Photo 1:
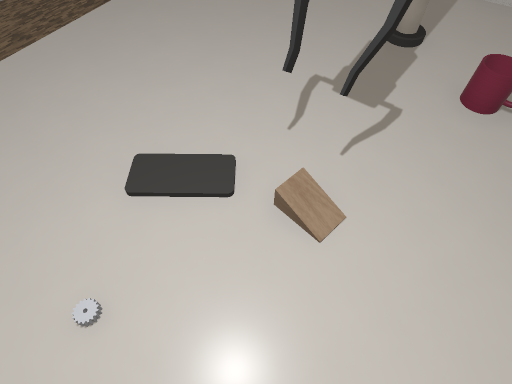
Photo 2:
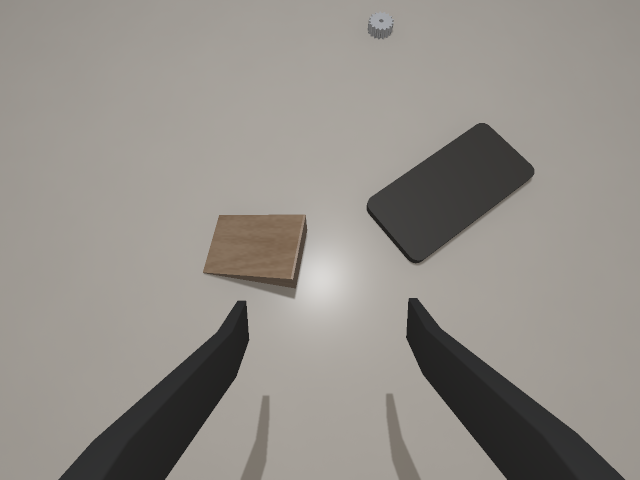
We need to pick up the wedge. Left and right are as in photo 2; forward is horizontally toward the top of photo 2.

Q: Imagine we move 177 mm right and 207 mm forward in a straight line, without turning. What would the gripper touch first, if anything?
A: Nothing
